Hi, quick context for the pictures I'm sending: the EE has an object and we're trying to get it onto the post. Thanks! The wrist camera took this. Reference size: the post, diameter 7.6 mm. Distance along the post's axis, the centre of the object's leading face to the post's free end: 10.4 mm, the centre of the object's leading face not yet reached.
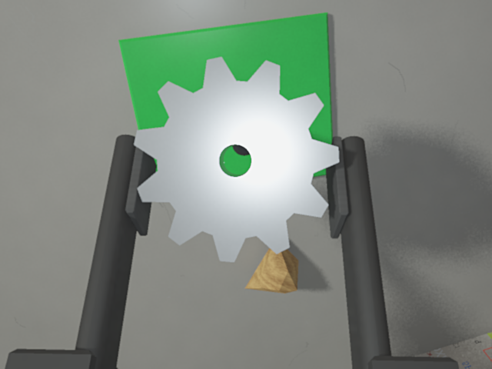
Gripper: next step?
Swing the object's rear end 2° right and 21° to the far side, pivoting on its leading end. Move the object 3.0 mm right. Then guide it straight on.
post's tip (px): (245, 145)
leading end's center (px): (238, 159)
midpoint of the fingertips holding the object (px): (239, 151)
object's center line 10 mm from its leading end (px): (236, 160)
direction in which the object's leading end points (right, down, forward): [0.03, -0.07, 1.00]
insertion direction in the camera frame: [-0.11, -0.40, 0.91]
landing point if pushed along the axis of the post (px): (235, 147)
